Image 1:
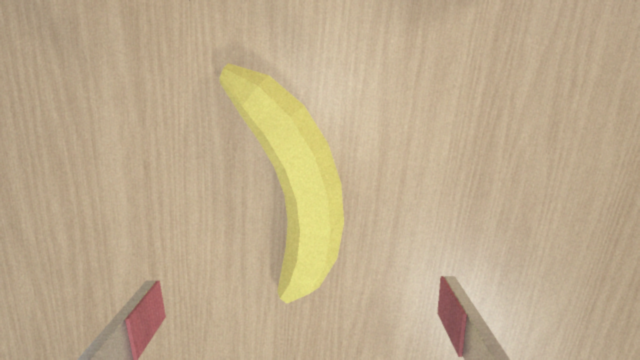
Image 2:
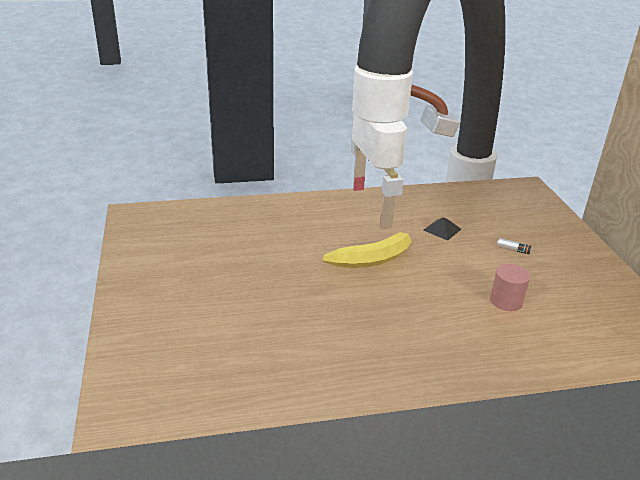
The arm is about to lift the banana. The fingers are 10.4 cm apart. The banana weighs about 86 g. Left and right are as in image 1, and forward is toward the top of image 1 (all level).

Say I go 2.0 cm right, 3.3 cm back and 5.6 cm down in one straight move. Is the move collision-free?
Yes.
